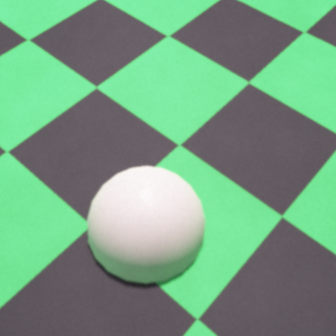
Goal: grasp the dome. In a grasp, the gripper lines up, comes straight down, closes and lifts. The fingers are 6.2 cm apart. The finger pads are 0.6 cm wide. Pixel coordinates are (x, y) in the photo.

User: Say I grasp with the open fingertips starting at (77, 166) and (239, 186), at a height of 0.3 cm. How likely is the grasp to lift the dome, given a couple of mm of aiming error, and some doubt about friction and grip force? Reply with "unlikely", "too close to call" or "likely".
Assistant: unlikely
